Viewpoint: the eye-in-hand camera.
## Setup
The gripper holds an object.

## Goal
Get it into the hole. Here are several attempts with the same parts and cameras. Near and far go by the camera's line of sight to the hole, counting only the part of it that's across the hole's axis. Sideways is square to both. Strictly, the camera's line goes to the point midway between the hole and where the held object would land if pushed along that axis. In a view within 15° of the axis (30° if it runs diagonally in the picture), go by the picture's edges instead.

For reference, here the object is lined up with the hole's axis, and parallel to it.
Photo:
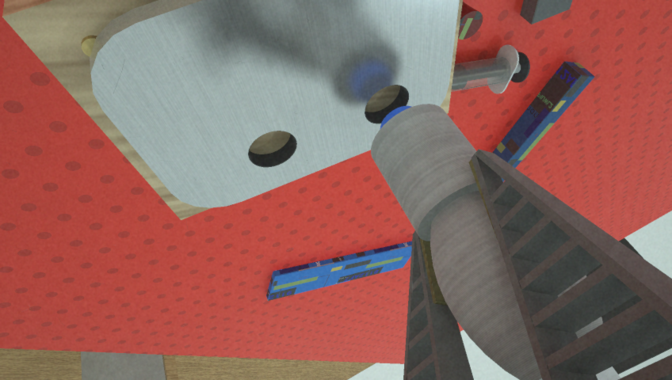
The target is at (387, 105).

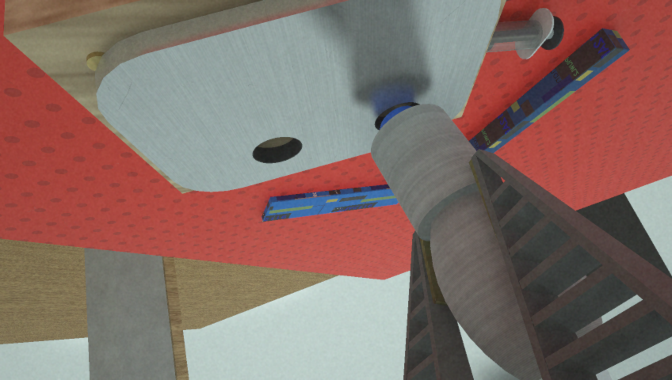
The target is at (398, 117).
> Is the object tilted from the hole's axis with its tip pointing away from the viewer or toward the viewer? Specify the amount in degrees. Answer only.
away, 10°
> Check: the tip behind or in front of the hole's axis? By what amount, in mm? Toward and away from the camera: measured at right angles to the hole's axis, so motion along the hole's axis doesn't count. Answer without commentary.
in front, 0.6 mm
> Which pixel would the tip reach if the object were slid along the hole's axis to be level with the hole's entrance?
(396, 117)
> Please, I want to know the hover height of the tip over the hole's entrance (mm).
1.8 mm

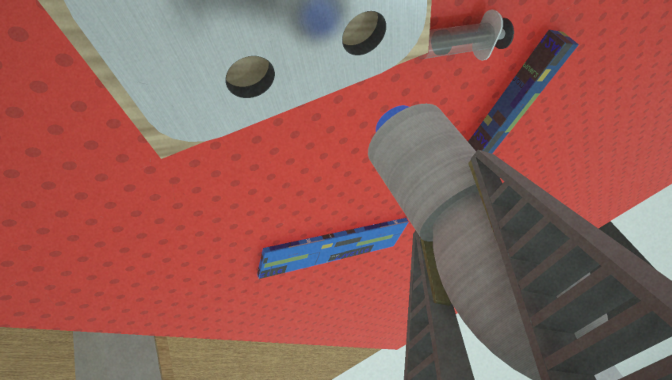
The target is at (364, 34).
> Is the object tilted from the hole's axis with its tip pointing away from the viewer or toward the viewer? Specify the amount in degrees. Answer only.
toward, 2°
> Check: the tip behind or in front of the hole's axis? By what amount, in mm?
behind, 9.2 mm
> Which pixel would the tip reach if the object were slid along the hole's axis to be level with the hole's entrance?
(355, 67)
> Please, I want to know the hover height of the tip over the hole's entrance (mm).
28.7 mm

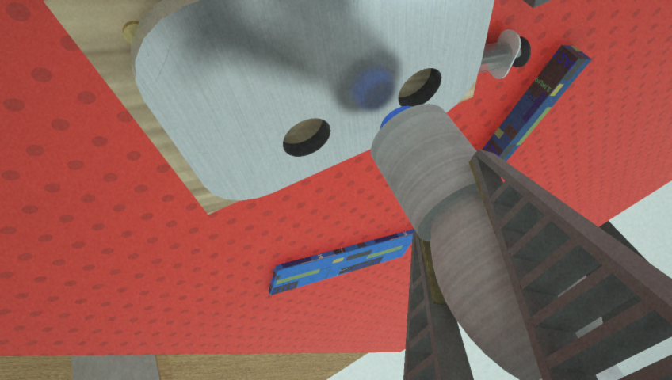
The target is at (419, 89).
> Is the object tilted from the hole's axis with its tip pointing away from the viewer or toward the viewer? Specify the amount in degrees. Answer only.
away, 2°
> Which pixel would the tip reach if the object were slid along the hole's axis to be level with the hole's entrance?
(388, 109)
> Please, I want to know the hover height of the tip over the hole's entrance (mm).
6.3 mm

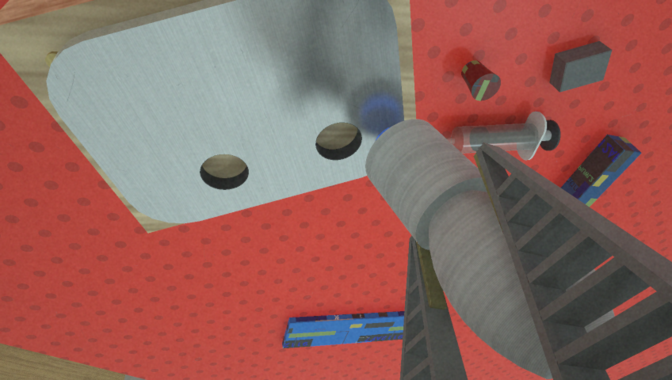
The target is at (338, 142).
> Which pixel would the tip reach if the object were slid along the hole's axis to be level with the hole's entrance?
(386, 131)
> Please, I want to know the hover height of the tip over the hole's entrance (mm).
5.9 mm

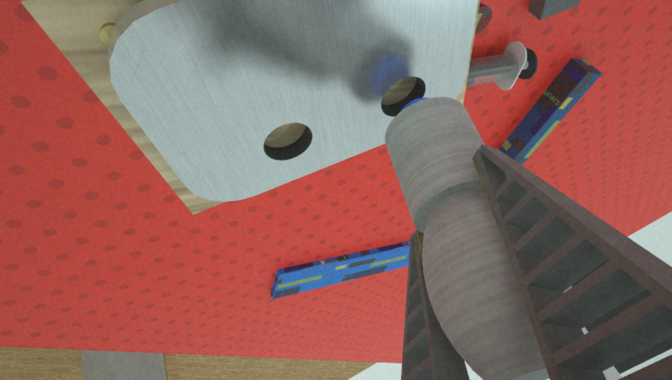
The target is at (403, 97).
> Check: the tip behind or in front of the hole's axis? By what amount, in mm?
behind, 1.4 mm
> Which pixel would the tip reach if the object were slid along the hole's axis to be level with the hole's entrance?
(407, 97)
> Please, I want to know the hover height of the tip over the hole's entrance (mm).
7.7 mm

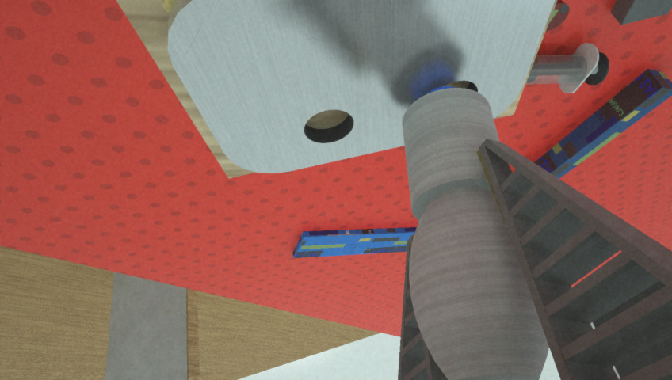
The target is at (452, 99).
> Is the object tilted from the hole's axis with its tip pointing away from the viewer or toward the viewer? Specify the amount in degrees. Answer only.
away, 6°
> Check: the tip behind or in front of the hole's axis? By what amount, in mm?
in front, 3.7 mm
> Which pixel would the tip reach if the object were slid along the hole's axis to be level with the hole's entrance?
(440, 97)
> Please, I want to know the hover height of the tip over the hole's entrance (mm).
1.8 mm

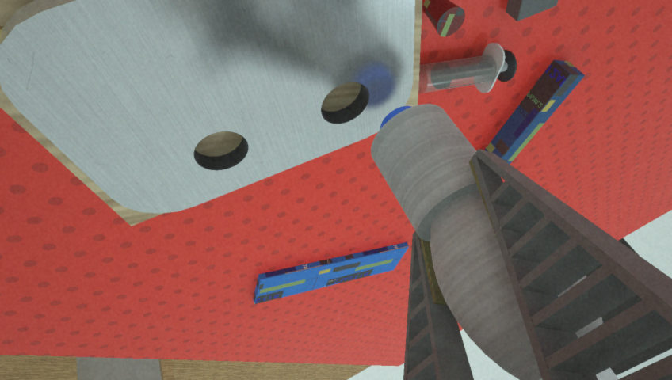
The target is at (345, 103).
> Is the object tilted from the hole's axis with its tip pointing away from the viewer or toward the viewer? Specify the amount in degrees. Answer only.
0°
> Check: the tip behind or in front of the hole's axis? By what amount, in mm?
behind, 12.6 mm
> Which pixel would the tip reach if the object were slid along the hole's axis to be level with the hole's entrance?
(388, 107)
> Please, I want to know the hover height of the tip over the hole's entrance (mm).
7.4 mm
